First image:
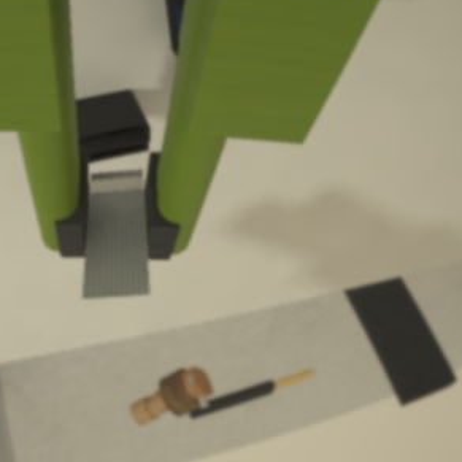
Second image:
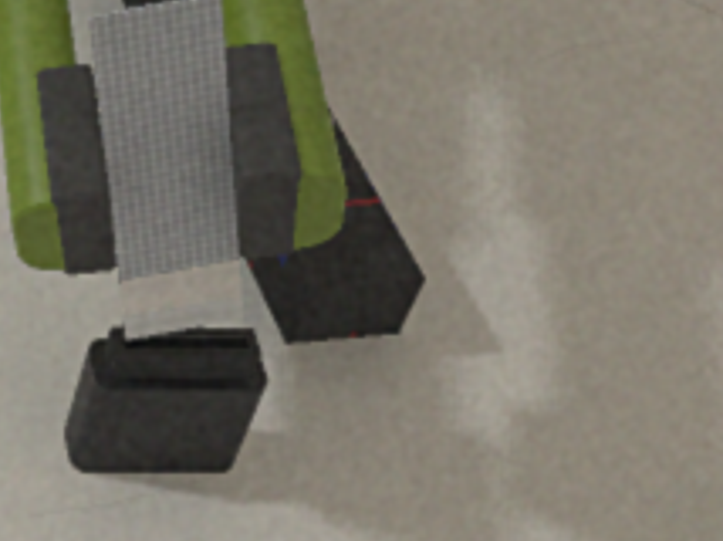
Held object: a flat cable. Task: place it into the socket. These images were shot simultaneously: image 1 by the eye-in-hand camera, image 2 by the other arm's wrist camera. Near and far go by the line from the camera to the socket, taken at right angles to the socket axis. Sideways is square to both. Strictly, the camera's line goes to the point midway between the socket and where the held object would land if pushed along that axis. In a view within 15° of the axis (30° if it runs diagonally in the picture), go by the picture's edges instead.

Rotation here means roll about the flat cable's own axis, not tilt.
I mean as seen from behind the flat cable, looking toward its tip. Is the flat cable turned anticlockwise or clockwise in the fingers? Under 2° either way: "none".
anticlockwise
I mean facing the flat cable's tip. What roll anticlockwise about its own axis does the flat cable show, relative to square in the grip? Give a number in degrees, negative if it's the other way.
-8
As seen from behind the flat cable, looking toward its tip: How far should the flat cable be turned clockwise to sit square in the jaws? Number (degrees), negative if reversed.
8
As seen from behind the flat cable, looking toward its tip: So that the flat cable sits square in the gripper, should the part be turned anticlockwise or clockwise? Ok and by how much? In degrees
clockwise, 8°
